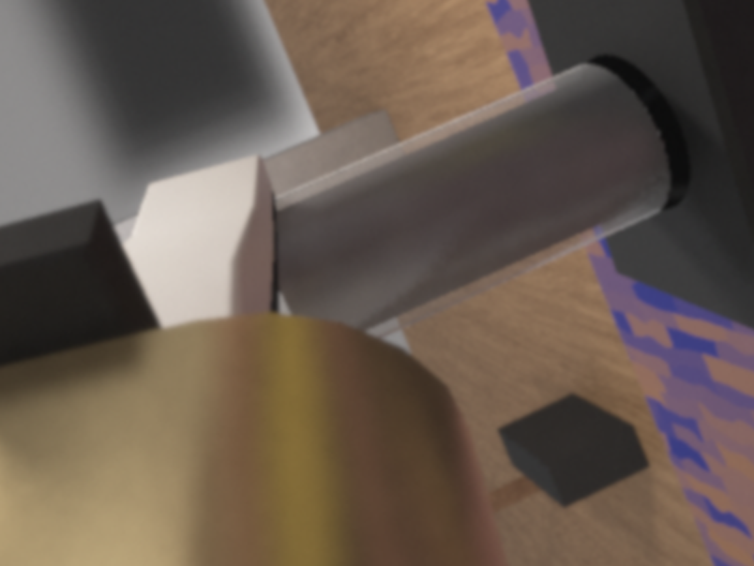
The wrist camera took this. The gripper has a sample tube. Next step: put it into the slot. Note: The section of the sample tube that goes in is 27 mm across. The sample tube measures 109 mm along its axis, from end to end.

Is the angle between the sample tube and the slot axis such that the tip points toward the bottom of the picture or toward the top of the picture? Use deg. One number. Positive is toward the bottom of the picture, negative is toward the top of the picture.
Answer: 0
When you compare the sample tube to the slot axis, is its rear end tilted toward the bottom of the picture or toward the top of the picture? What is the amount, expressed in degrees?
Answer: 0 degrees
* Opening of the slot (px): (630, 132)
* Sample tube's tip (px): (617, 138)
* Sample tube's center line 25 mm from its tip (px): (482, 198)
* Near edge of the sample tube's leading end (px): (654, 122)
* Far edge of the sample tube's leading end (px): (586, 152)
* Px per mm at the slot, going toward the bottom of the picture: 6.1
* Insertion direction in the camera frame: [0.91, -0.39, 0.09]
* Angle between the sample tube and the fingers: 73 degrees
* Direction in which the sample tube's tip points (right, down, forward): [0.91, -0.39, 0.09]
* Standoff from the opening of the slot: 2 mm
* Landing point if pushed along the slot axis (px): (630, 132)
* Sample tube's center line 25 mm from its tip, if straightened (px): (482, 198)
